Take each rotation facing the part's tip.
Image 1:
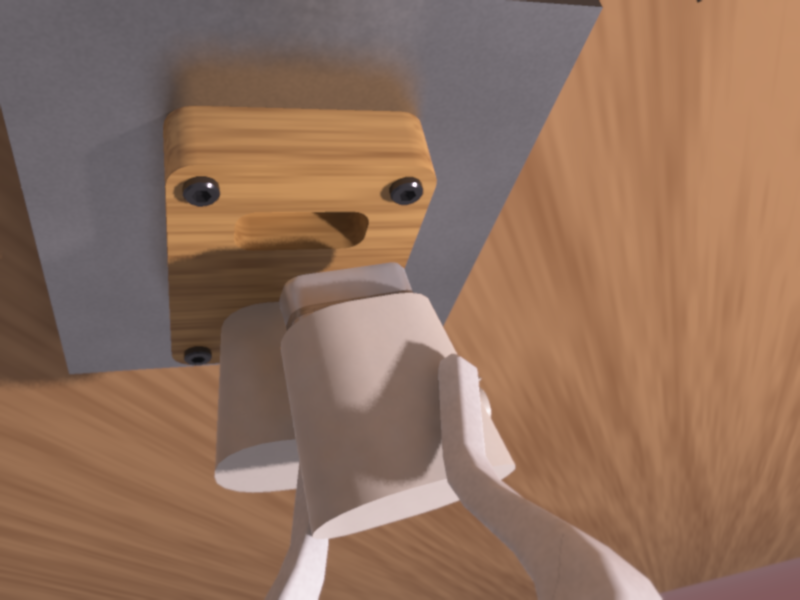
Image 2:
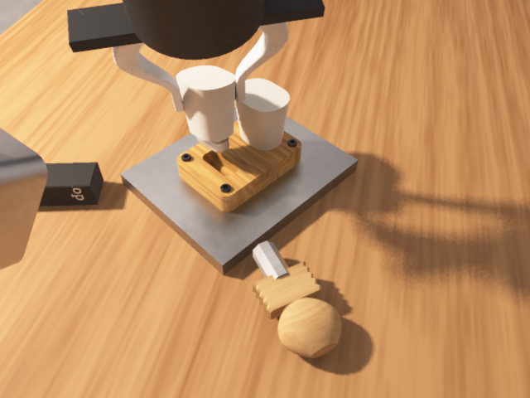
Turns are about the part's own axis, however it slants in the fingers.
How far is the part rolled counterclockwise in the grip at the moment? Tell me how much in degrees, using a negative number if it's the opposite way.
-30
